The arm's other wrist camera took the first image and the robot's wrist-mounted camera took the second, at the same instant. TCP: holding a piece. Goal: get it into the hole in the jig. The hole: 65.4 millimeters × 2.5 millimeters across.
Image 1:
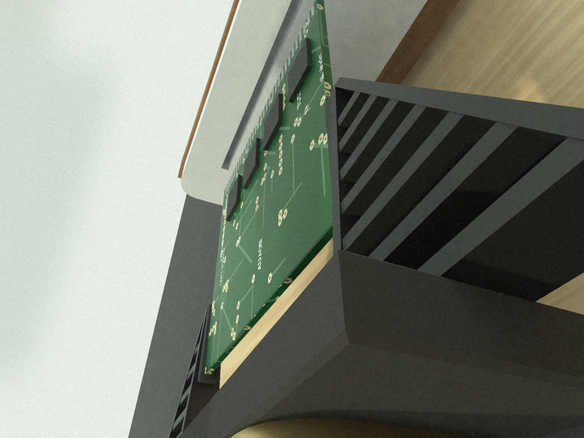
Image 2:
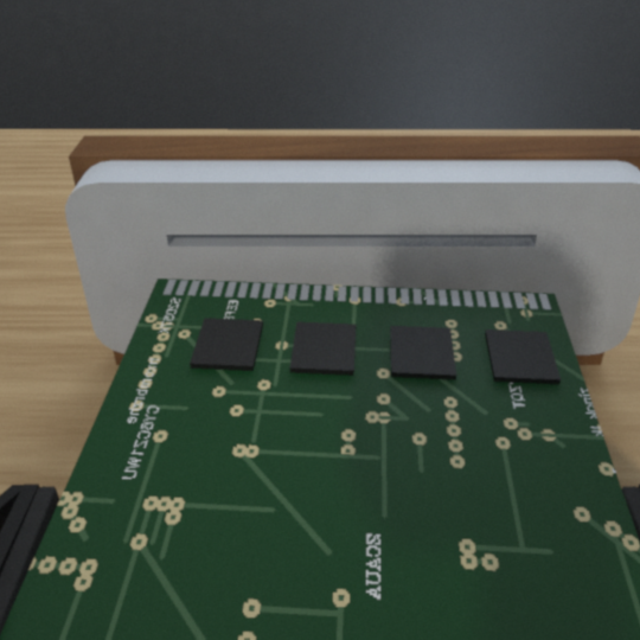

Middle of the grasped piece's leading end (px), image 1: (263, 114)
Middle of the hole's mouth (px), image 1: (260, 87)
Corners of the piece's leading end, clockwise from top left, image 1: (314, 1), (321, 5), (230, 189), (225, 187)
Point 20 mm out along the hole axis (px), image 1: (256, 133)
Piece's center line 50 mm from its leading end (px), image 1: (256, 290)
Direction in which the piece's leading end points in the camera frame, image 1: [-0.01, -0.80, 0.60]
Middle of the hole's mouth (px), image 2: (351, 240)
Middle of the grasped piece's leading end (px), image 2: (353, 288)
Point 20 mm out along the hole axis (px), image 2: (354, 316)
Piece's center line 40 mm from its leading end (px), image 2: (341, 526)
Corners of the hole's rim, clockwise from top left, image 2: (168, 234), (535, 234), (532, 246), (170, 246)
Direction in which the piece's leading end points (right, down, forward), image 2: [0.06, -0.53, 0.85]
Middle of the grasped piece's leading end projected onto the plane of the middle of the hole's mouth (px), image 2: (351, 247)
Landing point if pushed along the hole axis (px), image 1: (265, 89)
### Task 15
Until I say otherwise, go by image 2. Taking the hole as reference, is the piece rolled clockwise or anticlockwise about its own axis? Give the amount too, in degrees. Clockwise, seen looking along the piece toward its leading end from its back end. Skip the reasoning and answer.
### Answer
0 degrees
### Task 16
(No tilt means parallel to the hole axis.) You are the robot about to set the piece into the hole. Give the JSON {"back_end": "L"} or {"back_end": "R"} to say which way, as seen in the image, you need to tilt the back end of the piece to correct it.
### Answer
{"back_end": "R"}
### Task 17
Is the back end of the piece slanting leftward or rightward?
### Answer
It slants leftward.
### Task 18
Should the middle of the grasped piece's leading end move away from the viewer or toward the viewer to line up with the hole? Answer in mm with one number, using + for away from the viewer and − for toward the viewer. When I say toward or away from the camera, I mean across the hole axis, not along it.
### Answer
-1.6
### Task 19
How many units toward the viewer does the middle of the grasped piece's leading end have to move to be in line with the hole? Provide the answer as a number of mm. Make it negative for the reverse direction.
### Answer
+1.6
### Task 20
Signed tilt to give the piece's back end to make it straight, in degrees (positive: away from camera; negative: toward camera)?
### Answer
-2°
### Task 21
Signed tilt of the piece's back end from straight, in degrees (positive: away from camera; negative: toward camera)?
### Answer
+2°
